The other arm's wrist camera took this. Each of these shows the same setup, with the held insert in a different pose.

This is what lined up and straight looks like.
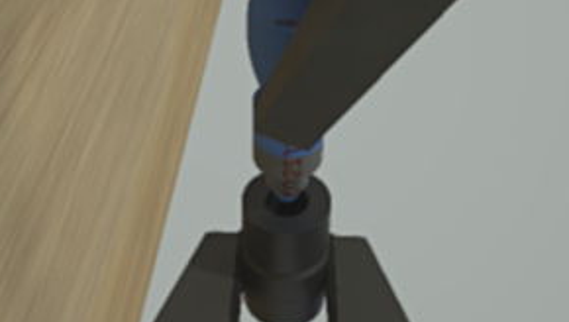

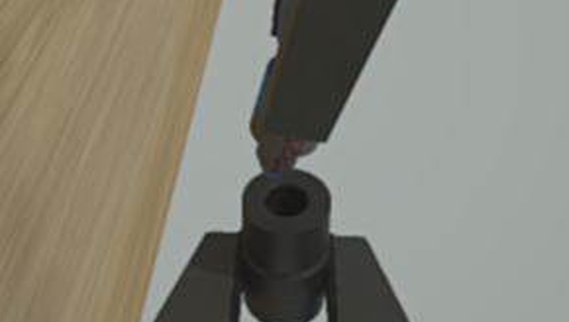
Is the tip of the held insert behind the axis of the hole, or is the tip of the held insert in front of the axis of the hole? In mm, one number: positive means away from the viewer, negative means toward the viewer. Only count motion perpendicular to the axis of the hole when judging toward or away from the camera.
-0.8
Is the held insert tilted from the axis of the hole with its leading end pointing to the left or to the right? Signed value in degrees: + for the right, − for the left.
-13.3
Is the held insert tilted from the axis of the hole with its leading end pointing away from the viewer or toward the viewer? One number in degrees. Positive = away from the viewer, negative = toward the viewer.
0.9
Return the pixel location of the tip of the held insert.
(271, 169)
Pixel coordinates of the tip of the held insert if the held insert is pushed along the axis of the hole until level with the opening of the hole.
(271, 202)
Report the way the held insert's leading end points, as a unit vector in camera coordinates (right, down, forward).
[-0.23, 0.78, 0.59]

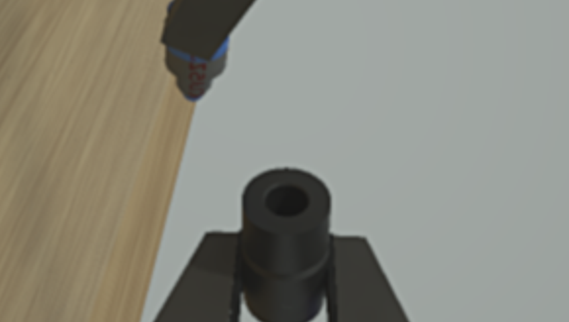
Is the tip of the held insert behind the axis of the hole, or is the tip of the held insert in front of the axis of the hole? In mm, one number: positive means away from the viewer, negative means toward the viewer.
21.7
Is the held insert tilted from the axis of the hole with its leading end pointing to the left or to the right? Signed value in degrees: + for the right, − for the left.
-6.3
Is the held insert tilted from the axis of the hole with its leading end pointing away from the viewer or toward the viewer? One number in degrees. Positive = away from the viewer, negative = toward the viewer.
4.8
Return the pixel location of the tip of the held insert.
(192, 95)
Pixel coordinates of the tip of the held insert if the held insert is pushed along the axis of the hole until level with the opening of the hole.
(193, 108)
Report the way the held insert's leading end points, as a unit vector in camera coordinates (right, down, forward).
[-0.12, 0.76, 0.64]
